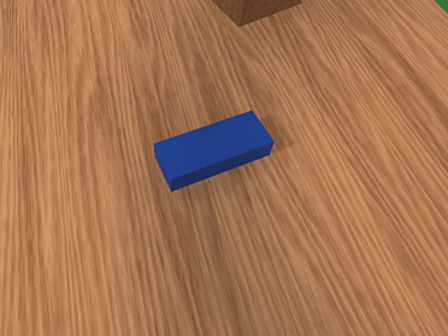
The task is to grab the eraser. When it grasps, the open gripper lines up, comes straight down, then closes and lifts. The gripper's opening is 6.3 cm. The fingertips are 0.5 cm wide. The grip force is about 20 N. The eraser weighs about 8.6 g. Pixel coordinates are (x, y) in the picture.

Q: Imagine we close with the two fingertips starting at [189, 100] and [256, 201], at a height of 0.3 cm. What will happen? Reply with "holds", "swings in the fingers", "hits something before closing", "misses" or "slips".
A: holds
